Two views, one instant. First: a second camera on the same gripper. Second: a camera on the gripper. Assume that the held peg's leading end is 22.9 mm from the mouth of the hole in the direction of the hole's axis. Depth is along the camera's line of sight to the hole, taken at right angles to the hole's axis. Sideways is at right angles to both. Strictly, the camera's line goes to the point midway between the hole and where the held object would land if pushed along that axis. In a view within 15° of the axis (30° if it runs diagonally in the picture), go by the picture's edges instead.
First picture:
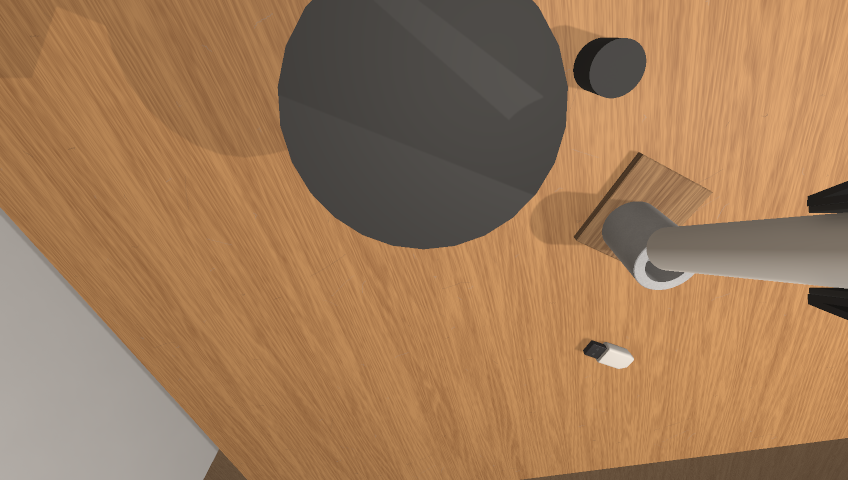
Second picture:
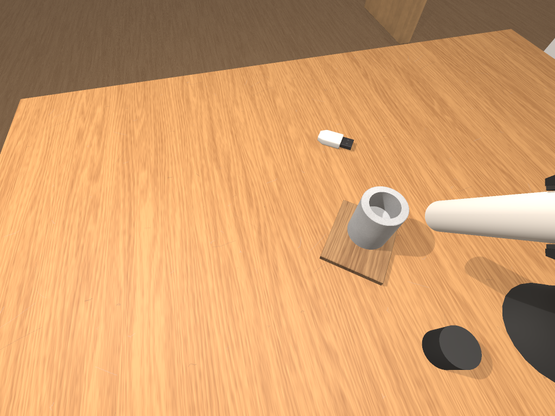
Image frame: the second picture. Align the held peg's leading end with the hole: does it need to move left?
Yes

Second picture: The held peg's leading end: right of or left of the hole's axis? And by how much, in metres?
Right, 0.0299 m

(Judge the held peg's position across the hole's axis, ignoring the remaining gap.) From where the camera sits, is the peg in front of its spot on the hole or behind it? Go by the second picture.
in front

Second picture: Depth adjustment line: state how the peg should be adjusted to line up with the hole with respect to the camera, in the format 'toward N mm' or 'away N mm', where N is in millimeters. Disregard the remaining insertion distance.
away 2.0 mm

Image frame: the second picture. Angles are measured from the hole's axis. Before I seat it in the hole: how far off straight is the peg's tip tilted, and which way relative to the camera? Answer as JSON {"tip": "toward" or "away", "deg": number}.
{"tip": "away", "deg": 23}

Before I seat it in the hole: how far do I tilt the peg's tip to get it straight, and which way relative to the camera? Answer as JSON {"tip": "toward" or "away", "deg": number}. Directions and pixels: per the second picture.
{"tip": "toward", "deg": 23}

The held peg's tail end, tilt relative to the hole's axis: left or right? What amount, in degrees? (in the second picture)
Right, 21°

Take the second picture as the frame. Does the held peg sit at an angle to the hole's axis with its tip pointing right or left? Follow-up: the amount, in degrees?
Left, 21°
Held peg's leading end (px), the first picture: [668, 248]
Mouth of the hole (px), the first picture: [668, 264]
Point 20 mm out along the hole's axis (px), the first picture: [692, 287]
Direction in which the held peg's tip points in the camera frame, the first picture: [0.01, 0.01, 1.00]
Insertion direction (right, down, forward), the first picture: [0.01, -0.49, 0.87]
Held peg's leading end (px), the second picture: [440, 216]
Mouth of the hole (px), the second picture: [385, 204]
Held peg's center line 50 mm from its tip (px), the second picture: [517, 216]
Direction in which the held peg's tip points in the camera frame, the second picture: [0.01, 0.01, 1.00]
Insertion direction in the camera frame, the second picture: [0.00, 0.52, 0.86]
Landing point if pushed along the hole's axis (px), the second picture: [421, 233]
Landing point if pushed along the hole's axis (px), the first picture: [641, 224]
